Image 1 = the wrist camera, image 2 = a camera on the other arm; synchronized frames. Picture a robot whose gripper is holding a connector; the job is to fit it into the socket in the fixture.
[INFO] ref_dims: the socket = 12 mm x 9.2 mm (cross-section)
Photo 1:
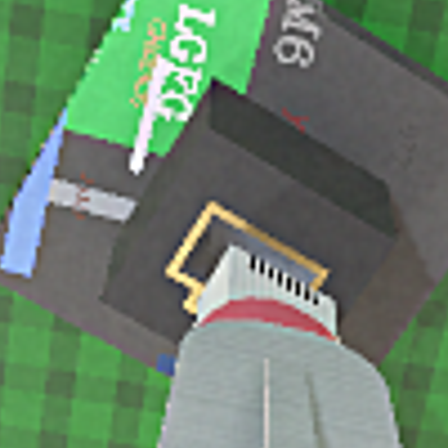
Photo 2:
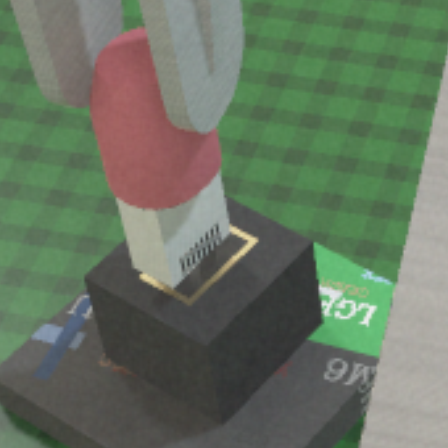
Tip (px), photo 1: (266, 299)
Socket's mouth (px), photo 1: (247, 272)
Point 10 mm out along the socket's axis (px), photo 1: (245, 312)
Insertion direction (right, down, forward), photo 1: [-0.01, -0.52, 0.86]
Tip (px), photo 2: (183, 250)
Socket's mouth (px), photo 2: (199, 258)
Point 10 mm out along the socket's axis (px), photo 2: (188, 207)
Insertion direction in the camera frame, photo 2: [-0.02, 0.68, 0.73]
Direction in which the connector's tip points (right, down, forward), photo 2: [-0.02, 0.68, 0.73]
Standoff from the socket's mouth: 3.7 mm
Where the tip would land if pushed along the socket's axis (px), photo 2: (187, 269)
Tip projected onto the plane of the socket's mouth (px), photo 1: (266, 284)

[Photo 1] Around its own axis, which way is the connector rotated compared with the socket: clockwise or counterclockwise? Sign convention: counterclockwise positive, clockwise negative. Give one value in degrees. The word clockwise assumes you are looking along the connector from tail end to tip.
+2

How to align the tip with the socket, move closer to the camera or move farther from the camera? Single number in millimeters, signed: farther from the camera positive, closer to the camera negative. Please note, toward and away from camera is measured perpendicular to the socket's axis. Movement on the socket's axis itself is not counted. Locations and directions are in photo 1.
-1.2
